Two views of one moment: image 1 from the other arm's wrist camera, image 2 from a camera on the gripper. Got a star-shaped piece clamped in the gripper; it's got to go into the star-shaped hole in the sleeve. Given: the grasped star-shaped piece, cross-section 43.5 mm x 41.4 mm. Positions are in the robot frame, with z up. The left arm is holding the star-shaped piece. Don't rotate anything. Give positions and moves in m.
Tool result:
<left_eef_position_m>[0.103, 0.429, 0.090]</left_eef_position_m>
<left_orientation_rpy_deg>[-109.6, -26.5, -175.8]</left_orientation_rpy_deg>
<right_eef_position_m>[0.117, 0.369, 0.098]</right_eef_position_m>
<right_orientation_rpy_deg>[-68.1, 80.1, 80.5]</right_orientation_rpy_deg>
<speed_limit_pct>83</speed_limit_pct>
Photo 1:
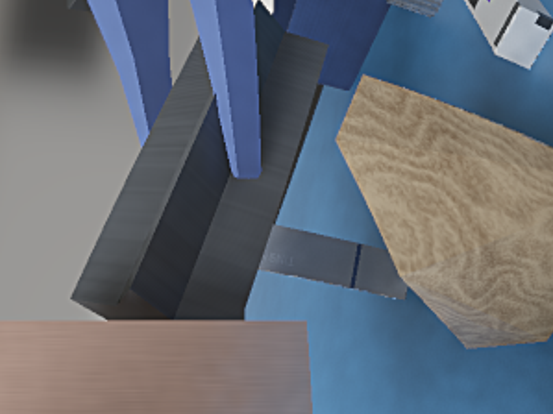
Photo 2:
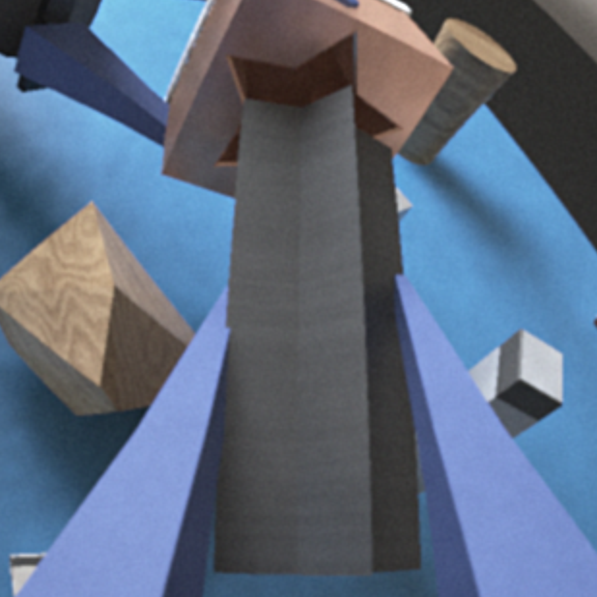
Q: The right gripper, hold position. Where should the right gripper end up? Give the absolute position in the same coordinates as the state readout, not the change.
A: [0.117, 0.369, 0.098]
